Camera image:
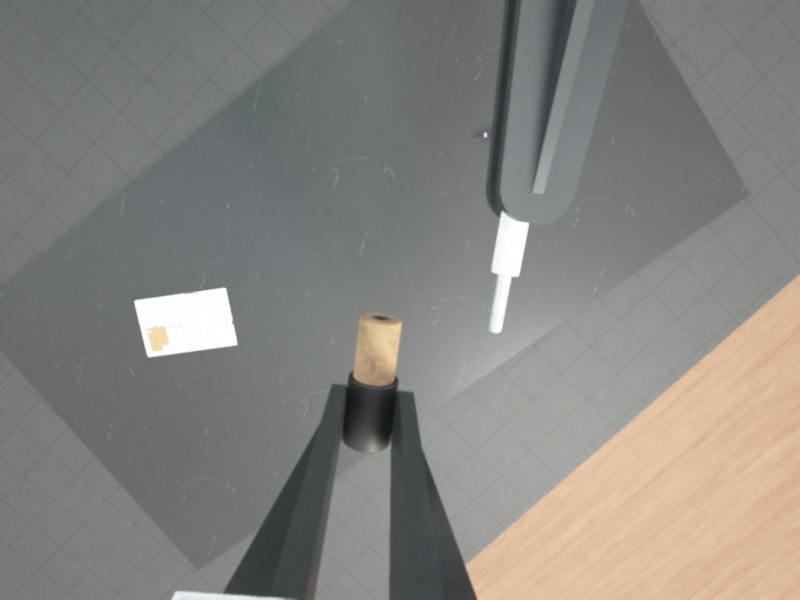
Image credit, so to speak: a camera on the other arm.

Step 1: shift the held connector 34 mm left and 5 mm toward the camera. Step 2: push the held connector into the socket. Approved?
Yes. It's already straight, so go ahead.
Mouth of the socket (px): (381, 318)
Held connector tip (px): (494, 331)
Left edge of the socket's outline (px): (374, 317)
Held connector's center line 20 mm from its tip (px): (505, 266)
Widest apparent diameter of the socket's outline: 14 px
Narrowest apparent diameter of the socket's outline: 4 px
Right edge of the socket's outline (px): (388, 319)
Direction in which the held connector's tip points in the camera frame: [-0.13, 0.97, 0.21]
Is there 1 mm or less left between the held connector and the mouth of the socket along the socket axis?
Yes
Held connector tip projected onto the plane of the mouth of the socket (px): (494, 331)
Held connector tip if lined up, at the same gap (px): (381, 317)
